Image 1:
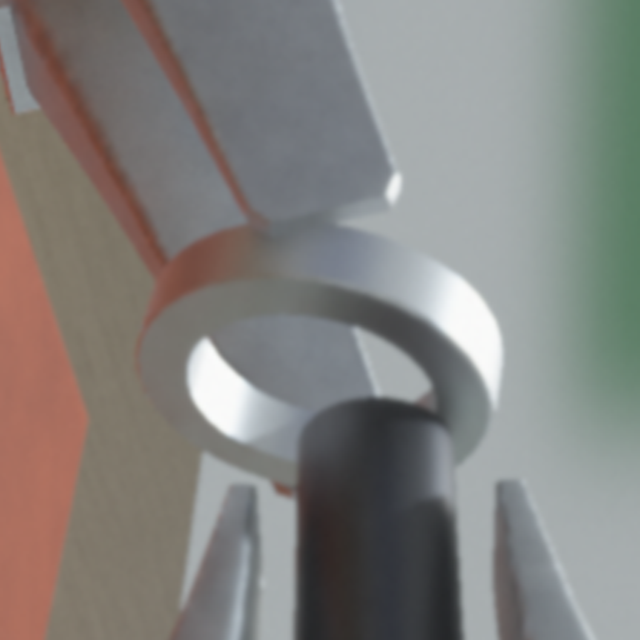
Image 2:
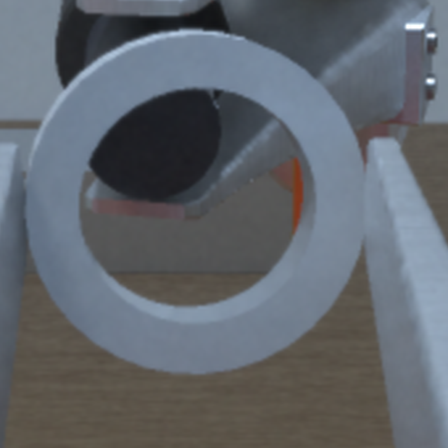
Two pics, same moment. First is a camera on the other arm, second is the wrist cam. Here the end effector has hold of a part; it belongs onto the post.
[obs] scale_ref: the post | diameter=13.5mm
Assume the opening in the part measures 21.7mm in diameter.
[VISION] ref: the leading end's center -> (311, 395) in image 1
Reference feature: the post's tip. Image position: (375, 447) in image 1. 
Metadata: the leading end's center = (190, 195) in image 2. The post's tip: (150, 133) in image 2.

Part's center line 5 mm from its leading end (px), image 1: (321, 350)
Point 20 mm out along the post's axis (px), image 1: (372, 282)
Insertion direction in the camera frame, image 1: [-0.01, 0.79, -0.62]
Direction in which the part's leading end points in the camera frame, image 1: [-0.18, 0.82, -0.54]
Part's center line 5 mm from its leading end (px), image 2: (197, 204)
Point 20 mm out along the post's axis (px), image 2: (156, 206)
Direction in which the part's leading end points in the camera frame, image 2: [-0.08, -0.13, 0.99]
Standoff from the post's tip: 3 mm
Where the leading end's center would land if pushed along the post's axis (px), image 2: (188, 184)
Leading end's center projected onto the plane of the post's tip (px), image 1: (311, 422)

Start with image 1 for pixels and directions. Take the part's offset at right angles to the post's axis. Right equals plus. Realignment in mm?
5 mm

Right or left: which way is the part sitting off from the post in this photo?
left

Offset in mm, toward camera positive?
3 mm

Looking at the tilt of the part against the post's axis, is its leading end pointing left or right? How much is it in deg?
Left, 9°

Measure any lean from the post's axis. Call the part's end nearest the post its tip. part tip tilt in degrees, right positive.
-9

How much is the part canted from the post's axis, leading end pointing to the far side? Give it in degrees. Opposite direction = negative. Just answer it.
+5

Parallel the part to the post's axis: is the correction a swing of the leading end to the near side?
Yes
